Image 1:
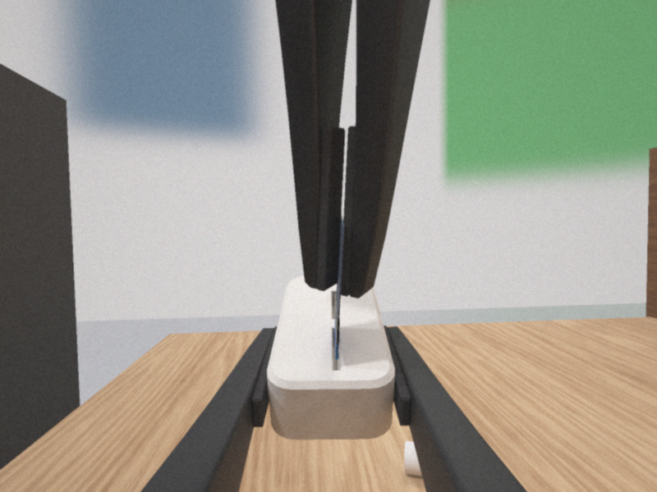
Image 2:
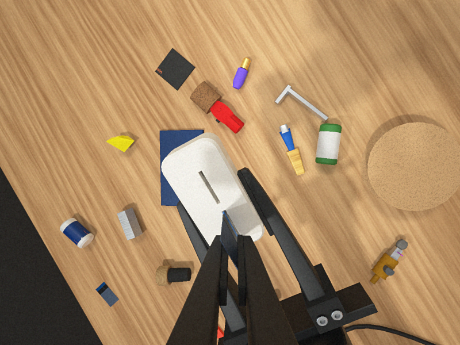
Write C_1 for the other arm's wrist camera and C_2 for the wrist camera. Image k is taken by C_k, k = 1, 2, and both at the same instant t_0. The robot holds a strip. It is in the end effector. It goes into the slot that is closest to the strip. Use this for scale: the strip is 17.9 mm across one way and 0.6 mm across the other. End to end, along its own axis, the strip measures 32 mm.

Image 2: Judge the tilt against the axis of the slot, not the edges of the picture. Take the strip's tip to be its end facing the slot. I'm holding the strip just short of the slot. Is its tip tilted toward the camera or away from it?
Away from the camera.
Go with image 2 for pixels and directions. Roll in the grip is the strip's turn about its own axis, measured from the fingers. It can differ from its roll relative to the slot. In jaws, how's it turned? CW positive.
-28.4°
